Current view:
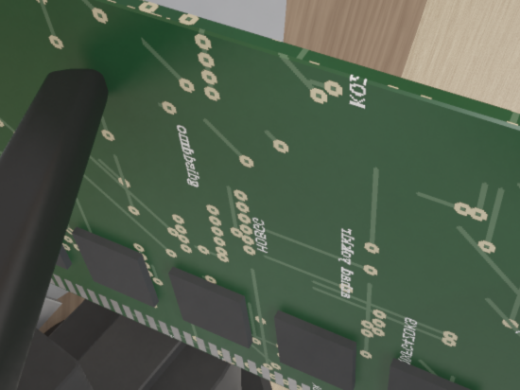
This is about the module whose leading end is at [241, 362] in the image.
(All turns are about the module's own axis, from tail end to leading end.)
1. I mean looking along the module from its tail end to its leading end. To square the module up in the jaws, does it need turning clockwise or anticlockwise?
Anticlockwise
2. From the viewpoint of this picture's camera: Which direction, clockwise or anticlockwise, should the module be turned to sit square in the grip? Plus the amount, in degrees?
Anticlockwise, 25°
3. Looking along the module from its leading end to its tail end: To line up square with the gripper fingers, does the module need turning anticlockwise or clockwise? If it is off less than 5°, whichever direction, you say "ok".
Clockwise
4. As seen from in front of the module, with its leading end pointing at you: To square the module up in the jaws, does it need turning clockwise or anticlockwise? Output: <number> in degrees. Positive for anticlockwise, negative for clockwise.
-25
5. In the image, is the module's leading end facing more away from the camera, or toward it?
Away
